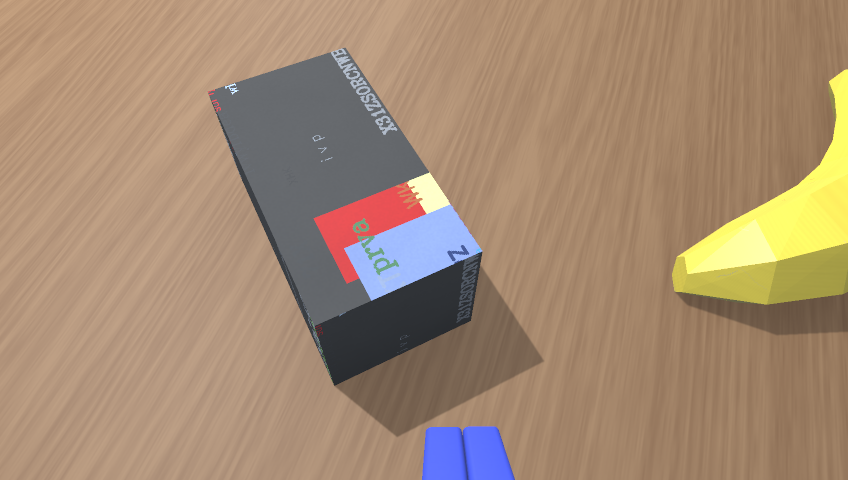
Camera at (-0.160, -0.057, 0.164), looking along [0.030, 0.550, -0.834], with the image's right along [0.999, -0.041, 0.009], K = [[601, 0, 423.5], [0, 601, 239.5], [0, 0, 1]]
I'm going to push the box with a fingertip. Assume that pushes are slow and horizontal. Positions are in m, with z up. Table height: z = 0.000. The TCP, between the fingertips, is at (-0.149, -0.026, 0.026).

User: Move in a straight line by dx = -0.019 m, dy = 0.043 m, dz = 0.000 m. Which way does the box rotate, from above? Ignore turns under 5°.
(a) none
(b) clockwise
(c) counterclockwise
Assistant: a
